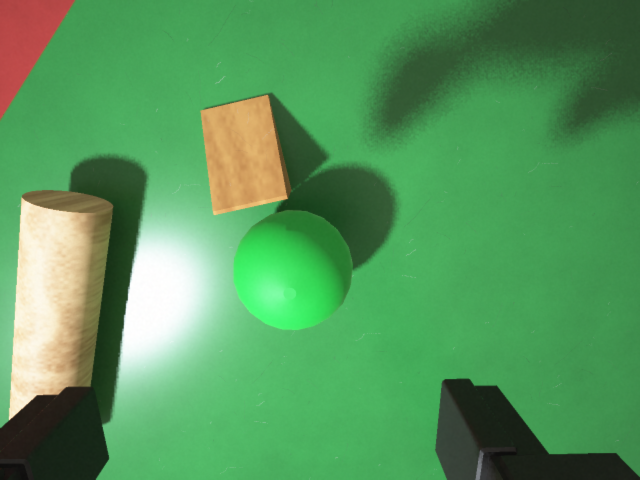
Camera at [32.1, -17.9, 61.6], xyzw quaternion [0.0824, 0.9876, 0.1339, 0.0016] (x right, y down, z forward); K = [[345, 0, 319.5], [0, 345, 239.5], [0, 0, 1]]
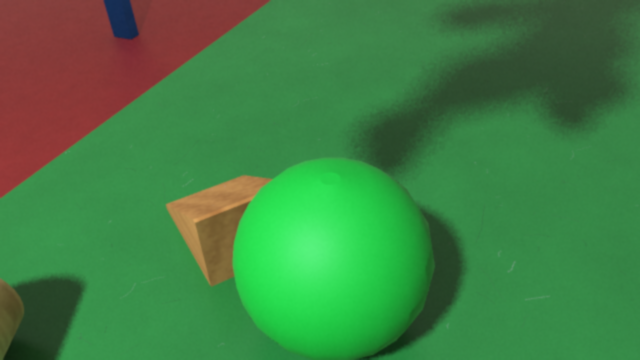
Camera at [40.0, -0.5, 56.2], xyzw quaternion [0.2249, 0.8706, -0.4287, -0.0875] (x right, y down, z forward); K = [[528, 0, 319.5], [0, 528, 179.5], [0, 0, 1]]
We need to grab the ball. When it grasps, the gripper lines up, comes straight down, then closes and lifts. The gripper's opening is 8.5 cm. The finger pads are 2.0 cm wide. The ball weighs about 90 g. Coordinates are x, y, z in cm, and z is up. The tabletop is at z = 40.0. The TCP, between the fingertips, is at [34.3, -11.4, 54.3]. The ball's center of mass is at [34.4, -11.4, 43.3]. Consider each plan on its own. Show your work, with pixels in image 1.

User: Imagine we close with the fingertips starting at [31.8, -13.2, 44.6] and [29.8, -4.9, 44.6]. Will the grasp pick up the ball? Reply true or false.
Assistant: Open fingertips: [336, 238] and [390, 370]
Their height above the table: 4.6 cm
Way in: a finger hits the ball at [315, 251].
Answer: false

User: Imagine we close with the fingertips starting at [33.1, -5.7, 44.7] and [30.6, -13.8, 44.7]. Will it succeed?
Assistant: Open fingertips: [332, 368] and [357, 223]
Their height above the table: 4.7 cm
Way in: clear.
The fingers overlap it by 1.3 cm from their tips.
They meet a corner or a slope.
That's too steep for friction to hold.
Answer: No

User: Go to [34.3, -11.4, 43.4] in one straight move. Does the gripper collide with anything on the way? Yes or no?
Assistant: Path of the gripper's tip: [271, 419] to [294, 270]
Height above the table: 14.3 cm to 3.4 cm
Nothing is in the way.
Answer: No
